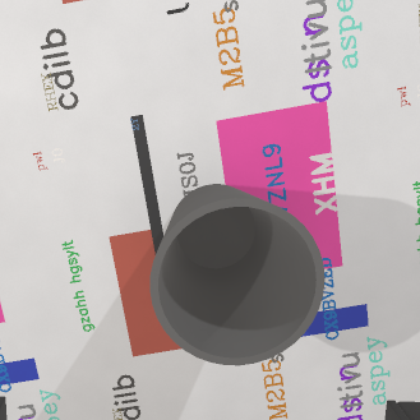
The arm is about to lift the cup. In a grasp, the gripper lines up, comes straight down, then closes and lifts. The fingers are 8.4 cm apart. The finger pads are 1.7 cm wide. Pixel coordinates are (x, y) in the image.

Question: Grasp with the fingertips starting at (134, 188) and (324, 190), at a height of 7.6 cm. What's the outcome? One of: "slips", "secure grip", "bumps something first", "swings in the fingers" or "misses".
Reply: slips
